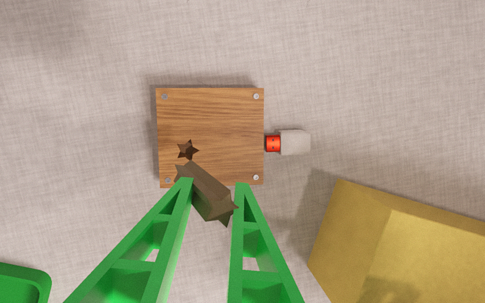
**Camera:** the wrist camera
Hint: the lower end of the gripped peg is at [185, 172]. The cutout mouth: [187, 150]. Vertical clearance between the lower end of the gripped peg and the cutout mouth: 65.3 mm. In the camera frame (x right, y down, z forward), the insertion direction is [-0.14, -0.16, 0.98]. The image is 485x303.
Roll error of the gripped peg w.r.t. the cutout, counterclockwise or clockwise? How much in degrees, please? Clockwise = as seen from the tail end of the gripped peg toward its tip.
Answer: clockwise, 6 degrees
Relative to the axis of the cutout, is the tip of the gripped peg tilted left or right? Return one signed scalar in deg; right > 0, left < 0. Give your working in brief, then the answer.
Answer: Tip at [185, 172]
50 mm back along its center line: [215, 202]
If it were straight, that would be at [182, 203]
The difference has a component of 33.4 px right
At about 2.87 px/mm, that's 33.4 / 2.87 = 11.6 mm
Its tail end leans asin(11.6 / 50) = 13° that way, so its tip points left
Answer: -13
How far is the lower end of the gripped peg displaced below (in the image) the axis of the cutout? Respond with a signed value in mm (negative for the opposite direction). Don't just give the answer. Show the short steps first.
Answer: Tip at [185, 172], cutout at [187, 150]
Gap along the axis ≈ 65.3 mm
Pushed straight in, it lands at [187, 151]
Its miss has a component of 0.9 px down in the image
Scale that way ≈ 1.48 px/mm
Offset = 0.9 / 1.48 = 0.6 mm
Answer: 0.6
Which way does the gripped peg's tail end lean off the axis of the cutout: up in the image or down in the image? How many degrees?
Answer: down, 1 degree
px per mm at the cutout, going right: 1.5
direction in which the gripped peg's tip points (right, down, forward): [-0.36, -0.16, 0.92]
